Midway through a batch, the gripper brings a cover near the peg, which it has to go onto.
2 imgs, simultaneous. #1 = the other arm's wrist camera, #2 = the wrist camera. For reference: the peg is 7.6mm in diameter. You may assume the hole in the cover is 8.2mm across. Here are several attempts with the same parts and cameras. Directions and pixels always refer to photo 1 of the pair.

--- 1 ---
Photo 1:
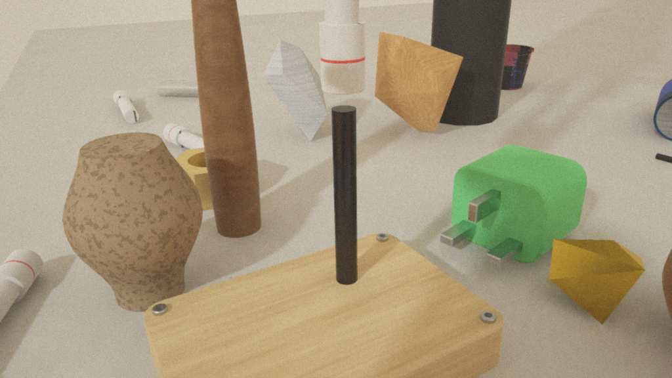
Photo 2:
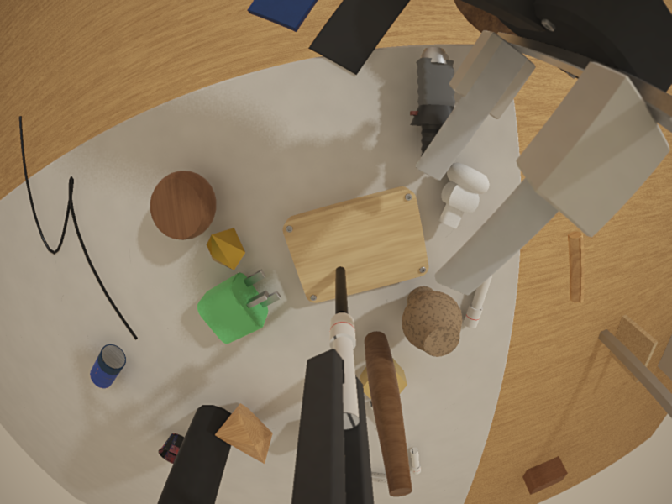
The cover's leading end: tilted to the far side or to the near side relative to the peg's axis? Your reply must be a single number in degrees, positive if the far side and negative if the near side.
0
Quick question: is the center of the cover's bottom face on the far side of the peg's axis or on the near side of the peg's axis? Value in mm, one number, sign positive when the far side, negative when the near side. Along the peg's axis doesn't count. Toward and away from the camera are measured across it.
0.0

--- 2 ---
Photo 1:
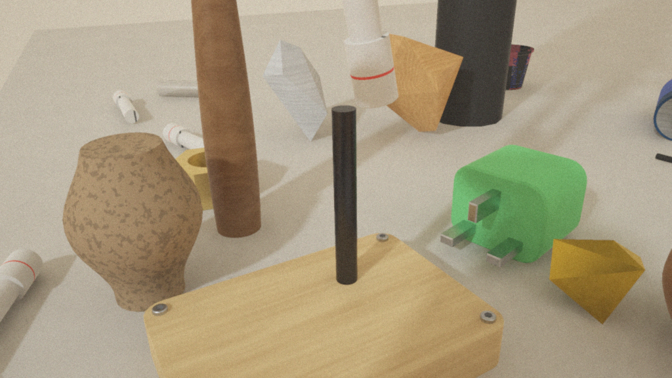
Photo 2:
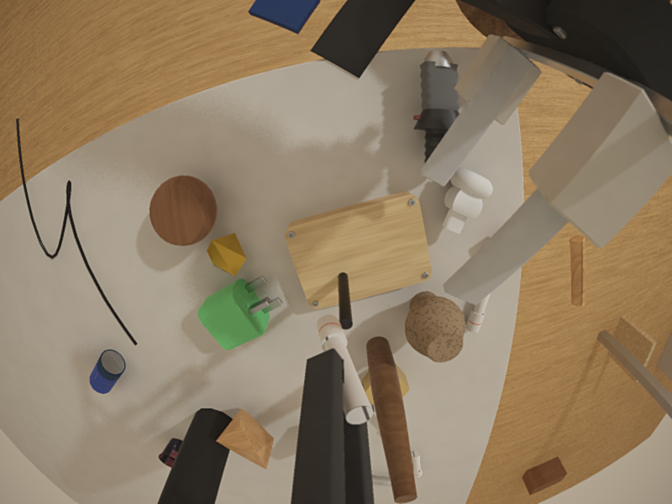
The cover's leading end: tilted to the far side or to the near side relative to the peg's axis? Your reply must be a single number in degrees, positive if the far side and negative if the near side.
+6
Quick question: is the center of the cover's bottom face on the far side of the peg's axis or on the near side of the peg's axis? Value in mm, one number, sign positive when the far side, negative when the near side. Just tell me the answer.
+1.6

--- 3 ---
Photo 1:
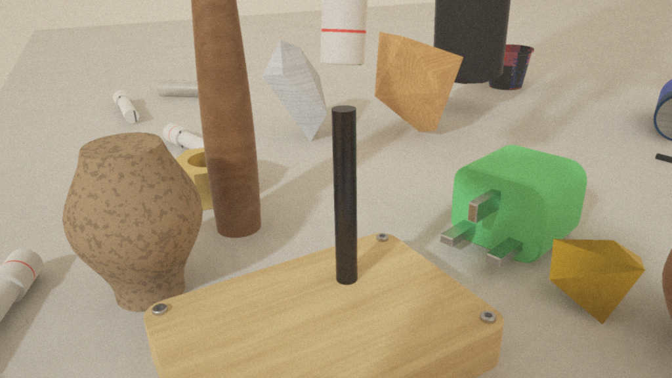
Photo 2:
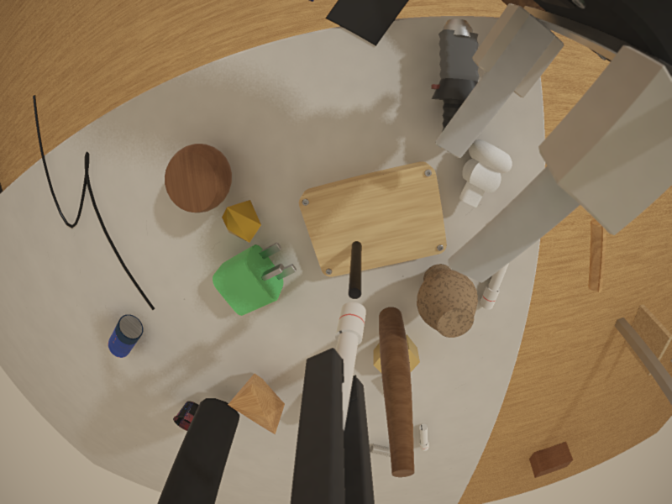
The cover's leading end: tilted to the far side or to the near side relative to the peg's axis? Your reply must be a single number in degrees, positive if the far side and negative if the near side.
-9
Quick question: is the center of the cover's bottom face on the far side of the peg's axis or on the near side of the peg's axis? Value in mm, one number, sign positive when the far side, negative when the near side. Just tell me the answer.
+1.6

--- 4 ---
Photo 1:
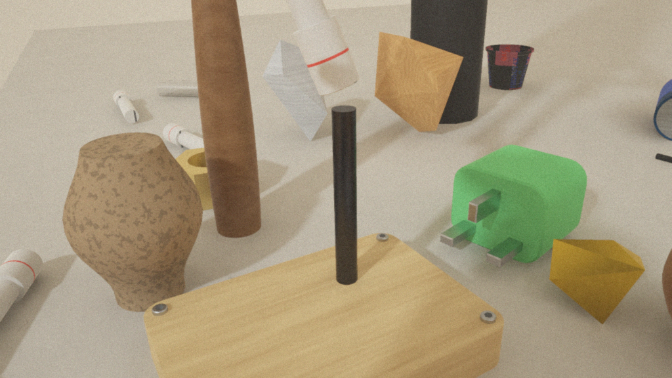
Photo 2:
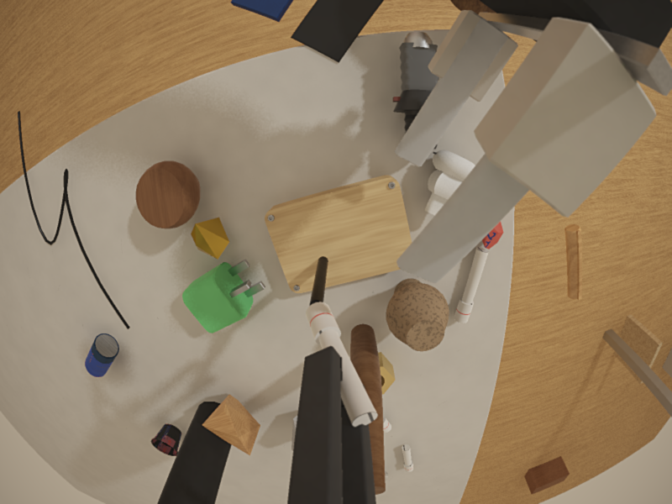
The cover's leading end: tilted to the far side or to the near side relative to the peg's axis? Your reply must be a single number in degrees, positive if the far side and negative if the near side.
-4
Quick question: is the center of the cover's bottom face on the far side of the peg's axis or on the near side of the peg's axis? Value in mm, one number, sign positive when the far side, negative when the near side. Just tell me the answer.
-1.2
